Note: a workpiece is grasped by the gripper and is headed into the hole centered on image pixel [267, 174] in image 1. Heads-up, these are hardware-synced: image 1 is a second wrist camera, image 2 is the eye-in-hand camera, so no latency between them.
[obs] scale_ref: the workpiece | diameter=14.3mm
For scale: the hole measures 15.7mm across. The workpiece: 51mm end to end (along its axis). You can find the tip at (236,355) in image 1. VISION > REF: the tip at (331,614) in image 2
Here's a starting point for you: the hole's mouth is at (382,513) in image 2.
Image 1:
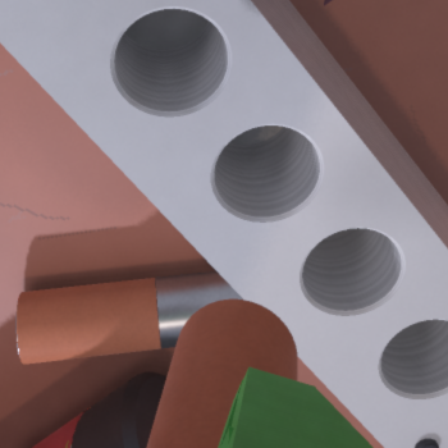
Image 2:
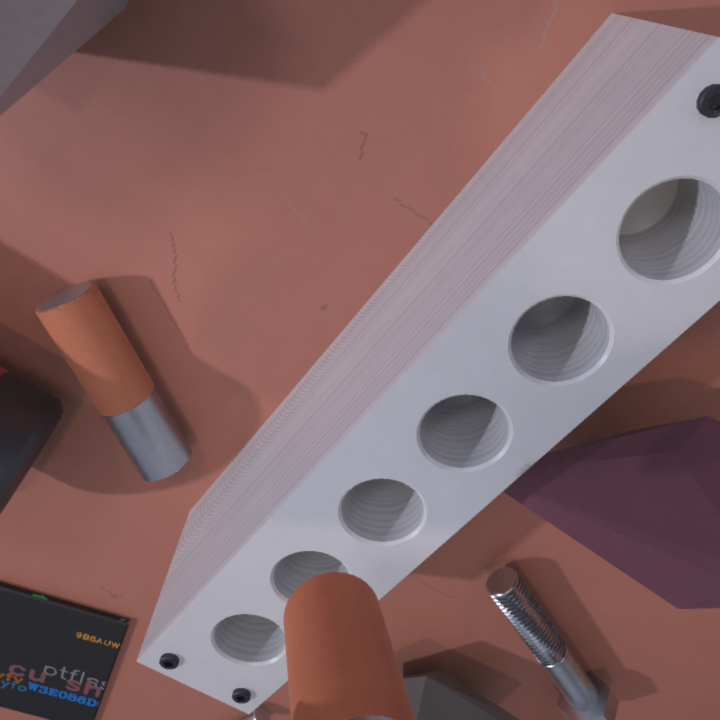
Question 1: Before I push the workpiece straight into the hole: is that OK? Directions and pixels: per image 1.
Not yet. Tilt the workpiece's tail end 9° to the right and 17° further from the camera, pivoting on its tip. Move the workpiece 9.2 mm to the right and 3.6 mm nearer to the camera. Then push it straight in.
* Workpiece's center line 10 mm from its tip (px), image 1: (229,404)
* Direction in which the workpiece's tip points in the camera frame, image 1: [0.12, -0.12, 0.99]
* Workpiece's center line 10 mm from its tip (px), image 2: (340,657)
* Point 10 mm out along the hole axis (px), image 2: (382,552)
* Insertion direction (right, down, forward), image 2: [0.03, -0.50, 0.87]
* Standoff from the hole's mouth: 29.1 mm
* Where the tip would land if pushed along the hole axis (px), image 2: (342,485)
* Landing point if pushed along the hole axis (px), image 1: (211,208)
